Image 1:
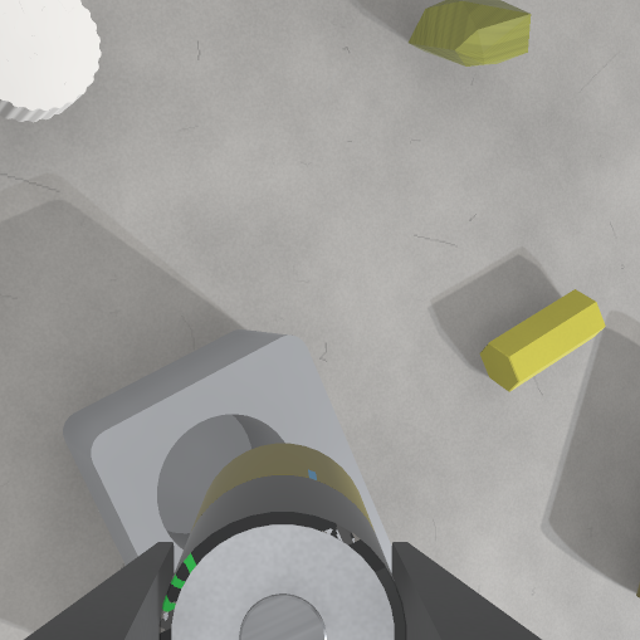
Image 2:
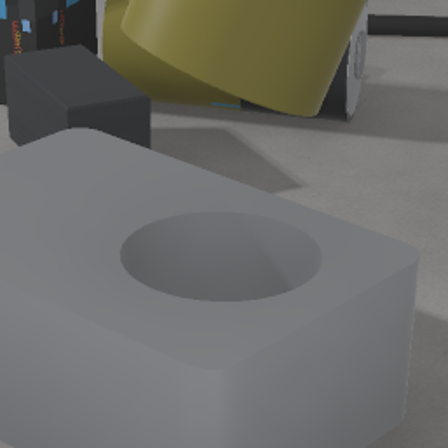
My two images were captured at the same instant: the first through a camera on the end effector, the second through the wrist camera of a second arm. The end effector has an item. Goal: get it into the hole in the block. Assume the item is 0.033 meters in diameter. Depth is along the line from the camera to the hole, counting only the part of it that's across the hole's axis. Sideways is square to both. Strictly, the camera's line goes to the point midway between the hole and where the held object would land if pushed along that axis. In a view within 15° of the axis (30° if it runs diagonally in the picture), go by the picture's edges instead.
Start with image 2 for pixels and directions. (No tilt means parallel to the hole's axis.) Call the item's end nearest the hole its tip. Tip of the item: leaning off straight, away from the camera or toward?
Toward

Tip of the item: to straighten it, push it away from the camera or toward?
Away

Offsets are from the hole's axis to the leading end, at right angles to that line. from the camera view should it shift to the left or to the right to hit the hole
to the right

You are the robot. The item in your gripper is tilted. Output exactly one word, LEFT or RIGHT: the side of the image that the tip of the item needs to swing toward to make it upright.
RIGHT

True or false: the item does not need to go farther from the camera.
True
